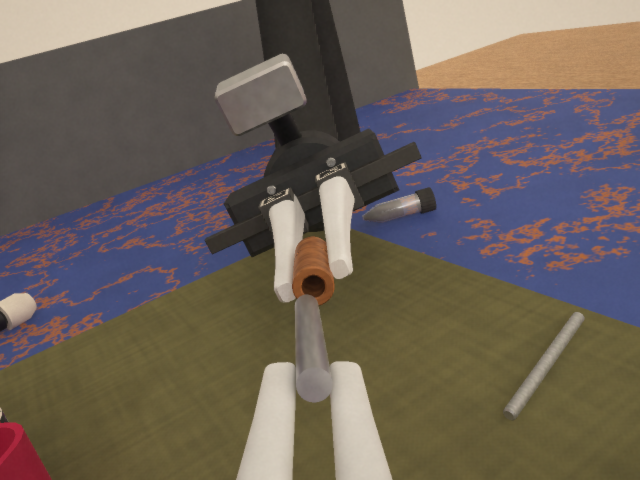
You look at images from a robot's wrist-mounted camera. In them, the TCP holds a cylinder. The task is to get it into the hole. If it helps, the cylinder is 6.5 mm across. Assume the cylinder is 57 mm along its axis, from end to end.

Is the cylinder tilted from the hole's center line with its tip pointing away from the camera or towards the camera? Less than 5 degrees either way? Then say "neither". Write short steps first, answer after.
If it were straight, the cylinder would be seen about 22° from end-on
It's seen about 14° from end-on
Its rear end leans 22 - 14 = 8° towards the camera, so its tip points away from the camera
Final answer: Away

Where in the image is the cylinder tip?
[306, 306]

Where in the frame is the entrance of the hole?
[313, 287]

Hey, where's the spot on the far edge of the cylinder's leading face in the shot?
[306, 317]

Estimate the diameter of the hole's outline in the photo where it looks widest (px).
24

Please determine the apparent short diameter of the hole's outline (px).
22

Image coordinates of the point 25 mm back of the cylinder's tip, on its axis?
[309, 332]

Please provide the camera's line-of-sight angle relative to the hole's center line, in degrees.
20

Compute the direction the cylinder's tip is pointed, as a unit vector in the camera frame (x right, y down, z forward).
[-0.05, -0.13, 0.99]

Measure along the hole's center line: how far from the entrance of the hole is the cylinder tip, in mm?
13.0 mm

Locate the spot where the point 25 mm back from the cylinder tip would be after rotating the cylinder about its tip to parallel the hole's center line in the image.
[306, 346]

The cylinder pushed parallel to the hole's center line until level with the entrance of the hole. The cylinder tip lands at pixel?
[306, 289]
